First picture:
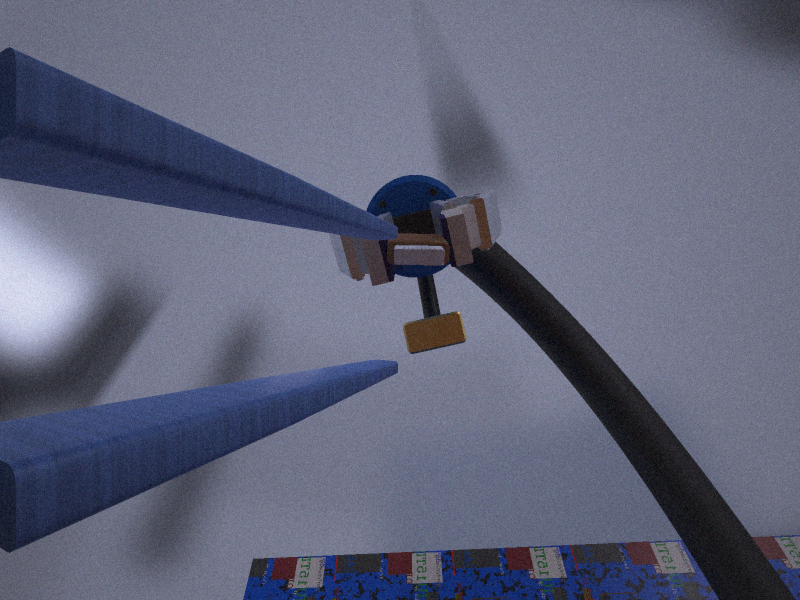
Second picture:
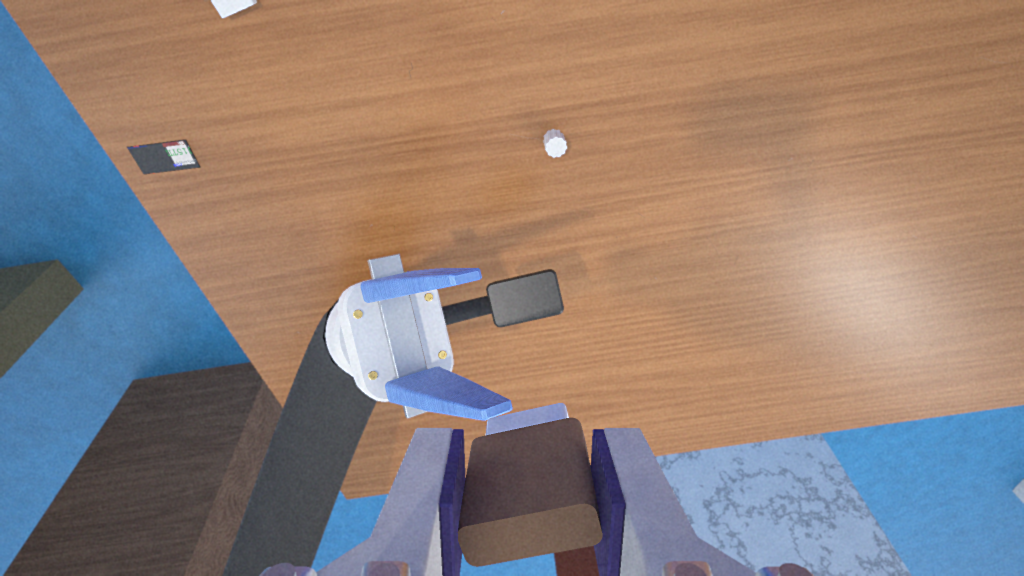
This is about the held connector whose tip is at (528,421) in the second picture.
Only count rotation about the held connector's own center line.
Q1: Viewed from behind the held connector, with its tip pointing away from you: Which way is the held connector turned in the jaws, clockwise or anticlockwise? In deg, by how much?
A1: anticlockwise, 14.8°
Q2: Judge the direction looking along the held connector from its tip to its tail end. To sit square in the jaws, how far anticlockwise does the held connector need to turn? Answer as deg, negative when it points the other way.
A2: 14.8
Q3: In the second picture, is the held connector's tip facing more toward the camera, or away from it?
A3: away
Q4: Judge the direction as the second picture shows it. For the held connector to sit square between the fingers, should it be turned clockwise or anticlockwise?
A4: clockwise
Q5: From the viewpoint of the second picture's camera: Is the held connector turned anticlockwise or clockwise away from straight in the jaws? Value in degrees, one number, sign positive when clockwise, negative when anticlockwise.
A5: -14.8
